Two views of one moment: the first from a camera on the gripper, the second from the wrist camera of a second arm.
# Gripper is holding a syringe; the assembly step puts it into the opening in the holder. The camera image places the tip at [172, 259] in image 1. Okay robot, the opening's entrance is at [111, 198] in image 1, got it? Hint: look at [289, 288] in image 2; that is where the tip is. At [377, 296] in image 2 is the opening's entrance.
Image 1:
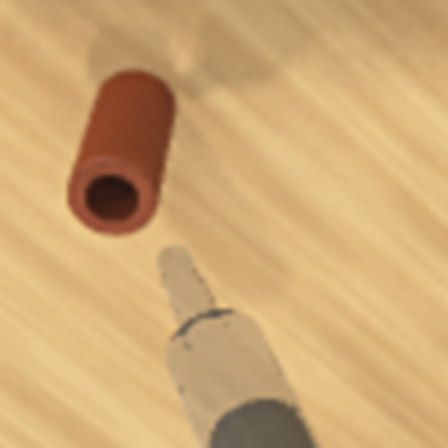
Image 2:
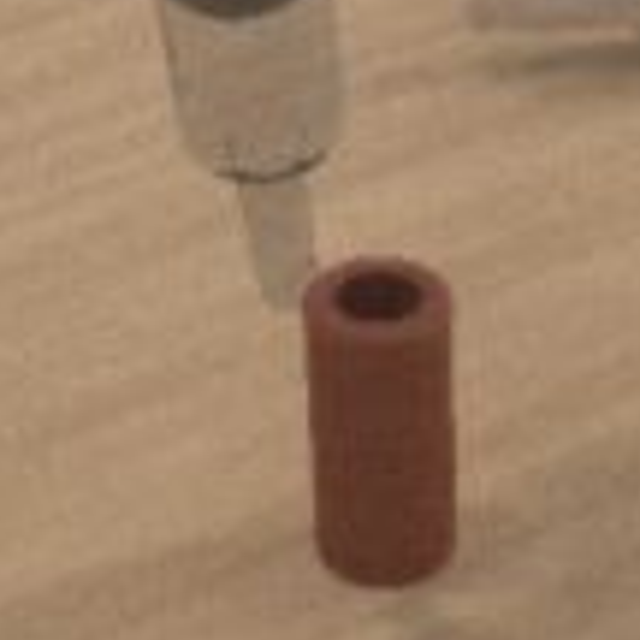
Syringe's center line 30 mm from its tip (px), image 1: [239, 404]
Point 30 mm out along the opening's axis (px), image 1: [76, 341]
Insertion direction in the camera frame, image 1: [-0.02, -0.56, 0.83]
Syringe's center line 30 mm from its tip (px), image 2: [247, 21]
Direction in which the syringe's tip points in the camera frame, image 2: [0.00, 0.50, 0.86]
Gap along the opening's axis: 6.0 mm
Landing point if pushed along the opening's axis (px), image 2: [293, 352]
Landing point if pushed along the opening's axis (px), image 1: [177, 234]
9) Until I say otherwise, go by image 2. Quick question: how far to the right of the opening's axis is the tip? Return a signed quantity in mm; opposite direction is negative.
-6.8
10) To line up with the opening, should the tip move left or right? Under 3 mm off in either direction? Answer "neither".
Right
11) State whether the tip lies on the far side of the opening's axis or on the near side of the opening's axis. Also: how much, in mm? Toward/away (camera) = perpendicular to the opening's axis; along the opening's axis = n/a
Near side, 7.0 mm
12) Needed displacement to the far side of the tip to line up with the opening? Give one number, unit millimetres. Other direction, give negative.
7.0
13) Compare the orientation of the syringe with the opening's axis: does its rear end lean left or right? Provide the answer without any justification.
Left
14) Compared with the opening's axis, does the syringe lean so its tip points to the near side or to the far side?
Far side
